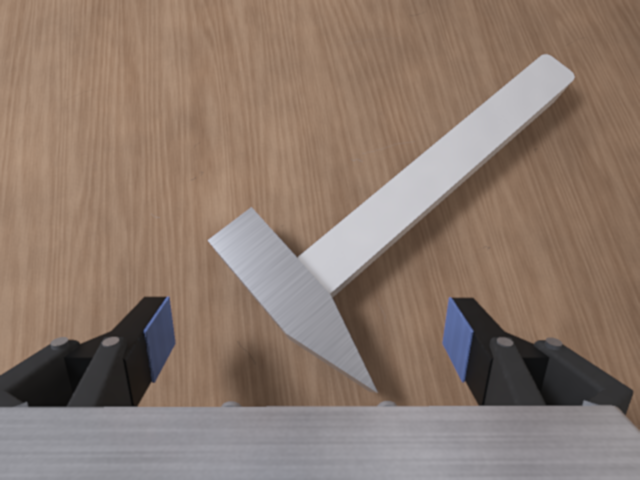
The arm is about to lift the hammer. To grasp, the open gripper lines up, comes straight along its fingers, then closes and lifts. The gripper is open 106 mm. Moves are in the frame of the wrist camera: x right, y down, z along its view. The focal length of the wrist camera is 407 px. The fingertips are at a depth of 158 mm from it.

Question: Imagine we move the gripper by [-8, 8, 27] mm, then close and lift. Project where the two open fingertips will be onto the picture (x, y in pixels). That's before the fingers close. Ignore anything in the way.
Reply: [177, 326] and [410, 327]

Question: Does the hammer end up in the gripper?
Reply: Yes

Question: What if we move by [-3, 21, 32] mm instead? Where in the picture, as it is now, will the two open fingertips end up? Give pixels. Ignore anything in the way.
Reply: [192, 351] and [418, 351]

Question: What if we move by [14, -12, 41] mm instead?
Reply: [231, 279] and [447, 280]
